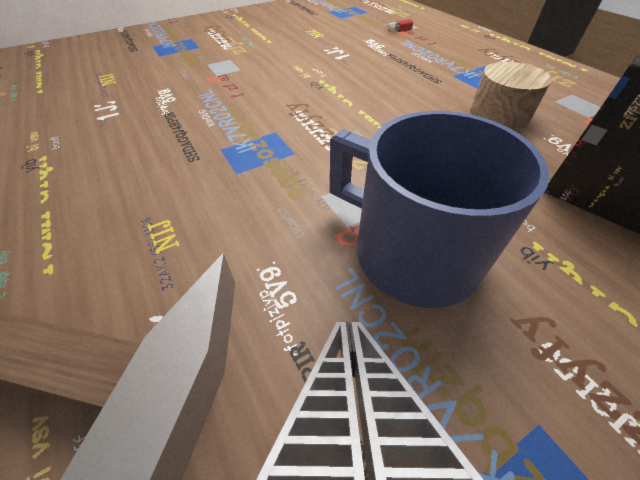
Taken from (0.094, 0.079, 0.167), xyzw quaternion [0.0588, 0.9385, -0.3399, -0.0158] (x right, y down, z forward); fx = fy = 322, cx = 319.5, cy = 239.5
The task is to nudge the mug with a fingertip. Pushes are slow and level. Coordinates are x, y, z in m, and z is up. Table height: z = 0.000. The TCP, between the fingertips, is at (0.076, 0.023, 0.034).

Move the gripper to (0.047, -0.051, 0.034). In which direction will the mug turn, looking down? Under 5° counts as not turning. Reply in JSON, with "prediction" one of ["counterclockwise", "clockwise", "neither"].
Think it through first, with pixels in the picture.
The push goes from (348, 333) to (375, 207).
In the picture, it goes mostly up.
The center of mass is at (421, 214).
The push's line passes left of the center of mass.
Pushing up, left of the center of mass, turns it clockwise.
Answer: {"prediction": "clockwise"}

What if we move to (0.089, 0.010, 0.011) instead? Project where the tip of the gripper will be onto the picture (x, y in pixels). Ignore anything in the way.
(316, 331)
